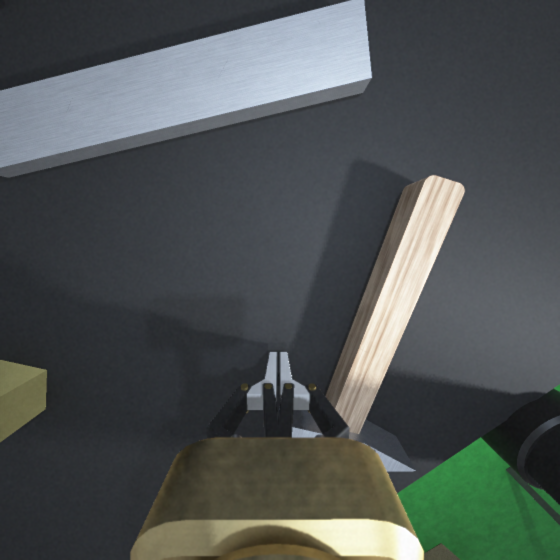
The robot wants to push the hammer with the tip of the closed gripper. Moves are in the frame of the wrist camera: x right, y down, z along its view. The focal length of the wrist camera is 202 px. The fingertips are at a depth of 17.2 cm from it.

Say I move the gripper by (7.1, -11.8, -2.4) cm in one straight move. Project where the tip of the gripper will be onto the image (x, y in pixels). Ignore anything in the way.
(375, 209)

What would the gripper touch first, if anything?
Nothing
